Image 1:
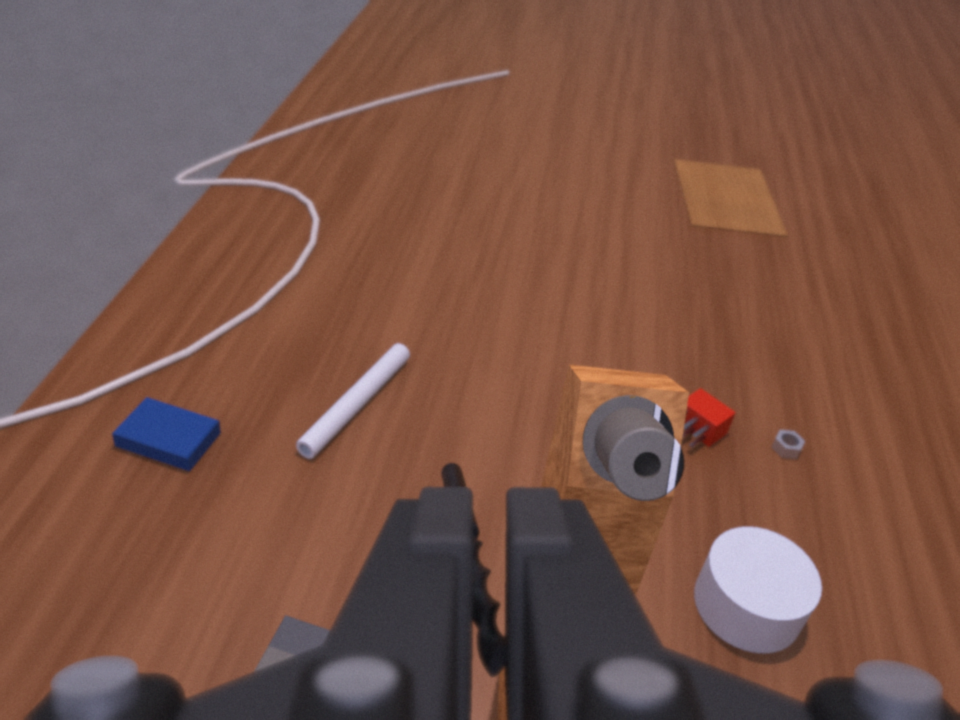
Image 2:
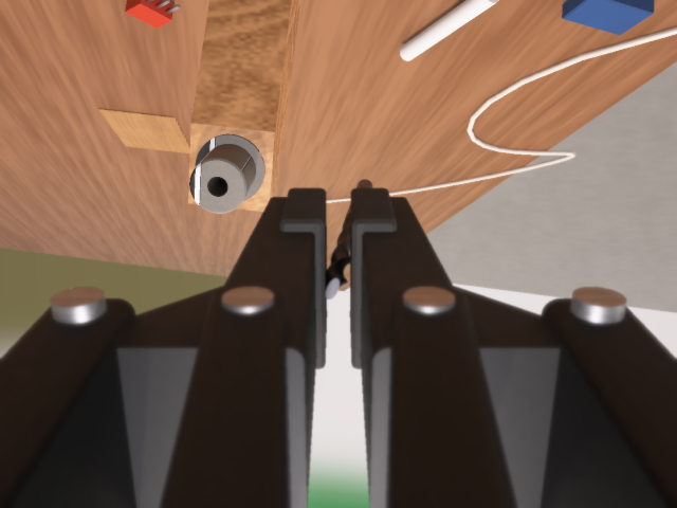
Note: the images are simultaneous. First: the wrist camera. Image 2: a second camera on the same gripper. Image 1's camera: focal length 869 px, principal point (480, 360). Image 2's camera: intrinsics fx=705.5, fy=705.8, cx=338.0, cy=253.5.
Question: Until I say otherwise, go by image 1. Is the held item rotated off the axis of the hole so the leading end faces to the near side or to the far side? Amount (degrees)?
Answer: 2.8° to the near side
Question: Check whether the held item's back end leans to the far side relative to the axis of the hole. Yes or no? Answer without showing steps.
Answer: yes
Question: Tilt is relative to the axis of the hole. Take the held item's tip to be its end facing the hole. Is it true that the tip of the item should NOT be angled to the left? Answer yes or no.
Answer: yes
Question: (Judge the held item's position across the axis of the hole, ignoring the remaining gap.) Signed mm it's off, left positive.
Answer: 29 mm
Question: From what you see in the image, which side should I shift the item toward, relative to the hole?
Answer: The right
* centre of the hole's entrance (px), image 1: (647, 465)
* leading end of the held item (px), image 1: (451, 472)
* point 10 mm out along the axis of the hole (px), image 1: (661, 483)
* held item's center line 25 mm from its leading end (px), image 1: (466, 531)
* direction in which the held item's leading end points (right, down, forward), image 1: [-0.11, -0.18, 0.98]
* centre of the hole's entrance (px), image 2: (217, 186)
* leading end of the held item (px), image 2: (365, 186)
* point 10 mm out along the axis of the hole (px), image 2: (208, 199)
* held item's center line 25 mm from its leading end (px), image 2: (354, 220)
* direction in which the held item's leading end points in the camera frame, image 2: [0.11, -0.33, 0.94]
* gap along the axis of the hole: 2 mm
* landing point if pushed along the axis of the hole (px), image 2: (364, 184)
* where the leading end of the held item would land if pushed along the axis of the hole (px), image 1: (451, 469)
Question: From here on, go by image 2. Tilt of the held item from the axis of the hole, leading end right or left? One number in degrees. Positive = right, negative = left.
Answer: 5.1
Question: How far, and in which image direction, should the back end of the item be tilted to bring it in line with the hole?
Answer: 5.1° to the right
